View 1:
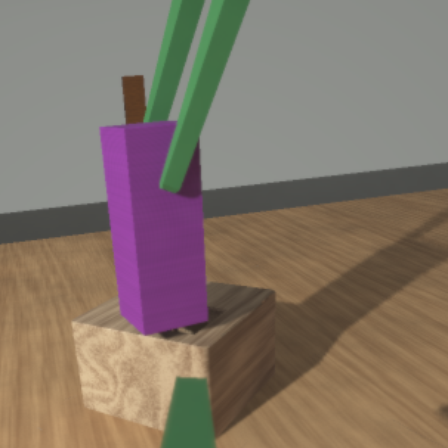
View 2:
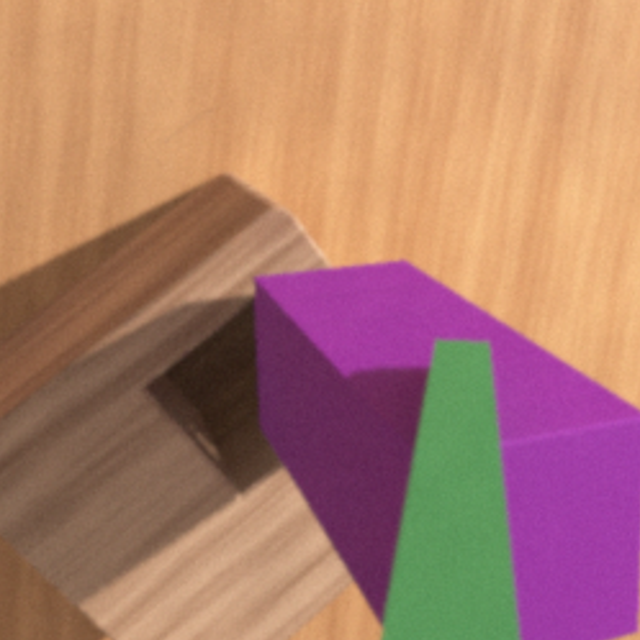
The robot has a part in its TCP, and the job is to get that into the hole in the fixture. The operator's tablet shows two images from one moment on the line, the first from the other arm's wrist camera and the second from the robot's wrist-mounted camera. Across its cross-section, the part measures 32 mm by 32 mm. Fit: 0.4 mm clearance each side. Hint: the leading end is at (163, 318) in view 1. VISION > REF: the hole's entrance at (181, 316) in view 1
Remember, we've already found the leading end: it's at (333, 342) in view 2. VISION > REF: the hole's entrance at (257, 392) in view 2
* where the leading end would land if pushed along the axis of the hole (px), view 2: (324, 333)
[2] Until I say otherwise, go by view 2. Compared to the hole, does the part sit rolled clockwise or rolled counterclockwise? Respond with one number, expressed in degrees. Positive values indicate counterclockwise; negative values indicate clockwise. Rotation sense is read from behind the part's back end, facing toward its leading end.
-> -34
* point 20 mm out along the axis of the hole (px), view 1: (179, 279)
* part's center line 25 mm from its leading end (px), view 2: (373, 383)
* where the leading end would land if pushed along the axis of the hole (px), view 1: (163, 330)
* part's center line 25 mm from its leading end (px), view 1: (158, 268)
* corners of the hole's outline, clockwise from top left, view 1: (137, 323), (171, 301), (224, 310), (193, 333)
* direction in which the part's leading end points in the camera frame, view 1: [0.07, 0.91, 0.40]
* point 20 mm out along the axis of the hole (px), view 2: (282, 428)
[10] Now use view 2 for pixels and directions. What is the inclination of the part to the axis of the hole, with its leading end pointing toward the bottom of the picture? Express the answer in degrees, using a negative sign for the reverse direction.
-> -1
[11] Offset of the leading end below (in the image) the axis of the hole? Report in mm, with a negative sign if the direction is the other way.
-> -11.2
